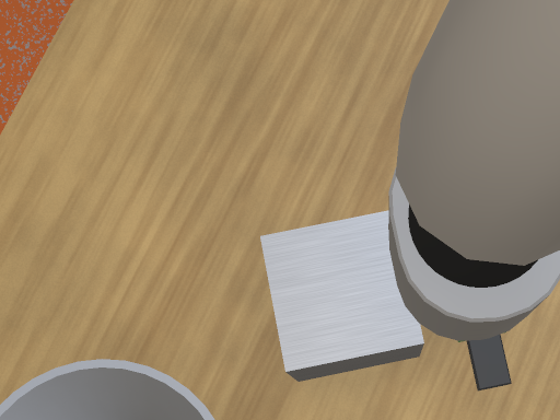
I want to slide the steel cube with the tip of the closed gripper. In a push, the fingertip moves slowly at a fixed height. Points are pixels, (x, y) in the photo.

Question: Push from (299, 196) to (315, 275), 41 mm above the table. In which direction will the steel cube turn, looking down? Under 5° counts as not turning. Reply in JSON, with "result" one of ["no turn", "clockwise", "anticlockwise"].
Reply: {"result": "anticlockwise"}
